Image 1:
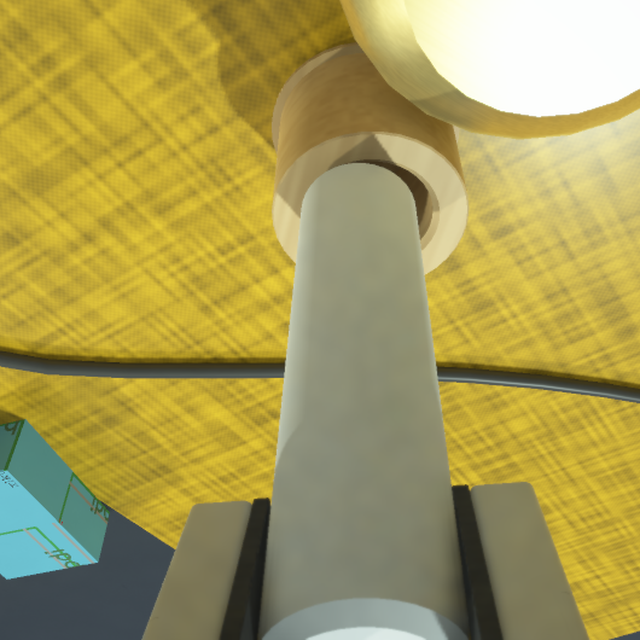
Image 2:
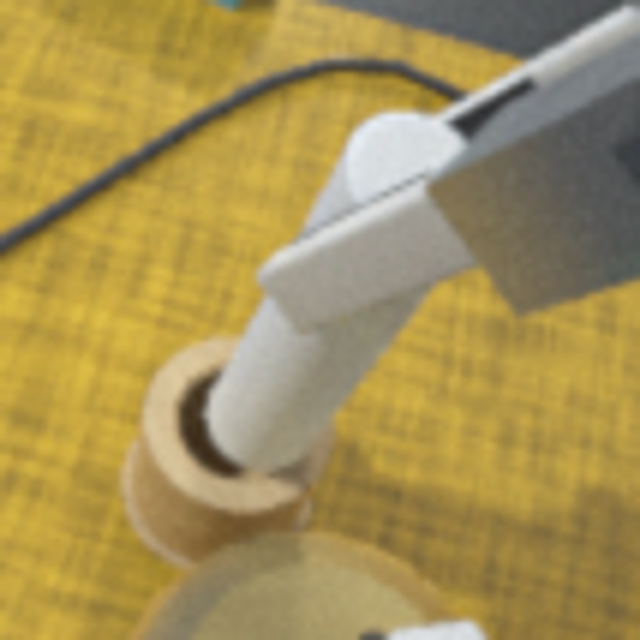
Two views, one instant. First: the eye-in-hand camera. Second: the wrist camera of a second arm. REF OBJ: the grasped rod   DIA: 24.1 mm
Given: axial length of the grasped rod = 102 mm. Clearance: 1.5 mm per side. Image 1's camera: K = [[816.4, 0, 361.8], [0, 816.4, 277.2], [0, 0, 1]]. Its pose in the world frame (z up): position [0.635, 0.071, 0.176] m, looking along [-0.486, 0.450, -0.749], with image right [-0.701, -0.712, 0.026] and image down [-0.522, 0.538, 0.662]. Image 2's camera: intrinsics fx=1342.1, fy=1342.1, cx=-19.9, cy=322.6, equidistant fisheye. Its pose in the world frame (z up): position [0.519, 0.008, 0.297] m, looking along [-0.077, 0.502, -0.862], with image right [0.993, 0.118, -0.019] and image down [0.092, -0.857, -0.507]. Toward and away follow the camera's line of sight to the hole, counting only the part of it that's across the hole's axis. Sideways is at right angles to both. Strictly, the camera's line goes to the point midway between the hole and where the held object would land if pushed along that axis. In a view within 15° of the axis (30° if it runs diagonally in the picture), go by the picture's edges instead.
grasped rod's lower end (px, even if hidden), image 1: (358, 209)
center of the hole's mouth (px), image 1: (370, 217)
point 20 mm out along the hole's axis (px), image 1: (374, 279)
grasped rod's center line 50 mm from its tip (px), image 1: (360, 365)
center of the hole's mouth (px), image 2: (239, 420)
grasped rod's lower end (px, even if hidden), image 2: (259, 421)
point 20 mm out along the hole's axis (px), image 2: (254, 377)
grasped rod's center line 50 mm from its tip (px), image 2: (326, 320)
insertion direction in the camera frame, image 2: [0.02, 0.51, 0.86]
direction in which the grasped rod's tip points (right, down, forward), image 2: [-0.07, 0.44, 0.90]
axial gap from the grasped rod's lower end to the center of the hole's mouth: 1.3 mm
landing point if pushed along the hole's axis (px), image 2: (258, 423)
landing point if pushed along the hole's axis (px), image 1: (358, 206)

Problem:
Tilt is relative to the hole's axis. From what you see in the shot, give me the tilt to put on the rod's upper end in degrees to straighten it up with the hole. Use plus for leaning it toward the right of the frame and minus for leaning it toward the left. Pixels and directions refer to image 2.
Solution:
-6.3°

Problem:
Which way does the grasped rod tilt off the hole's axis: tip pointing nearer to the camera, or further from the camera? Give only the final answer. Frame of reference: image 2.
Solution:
further

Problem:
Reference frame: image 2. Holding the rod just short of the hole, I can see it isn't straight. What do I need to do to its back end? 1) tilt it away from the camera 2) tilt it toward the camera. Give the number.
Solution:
1

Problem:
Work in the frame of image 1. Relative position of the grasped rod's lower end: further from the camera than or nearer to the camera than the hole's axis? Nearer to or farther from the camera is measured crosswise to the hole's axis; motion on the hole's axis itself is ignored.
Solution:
nearer

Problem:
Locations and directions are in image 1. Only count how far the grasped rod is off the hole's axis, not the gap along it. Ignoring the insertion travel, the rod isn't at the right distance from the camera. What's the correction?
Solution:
Move it farther from the camera.
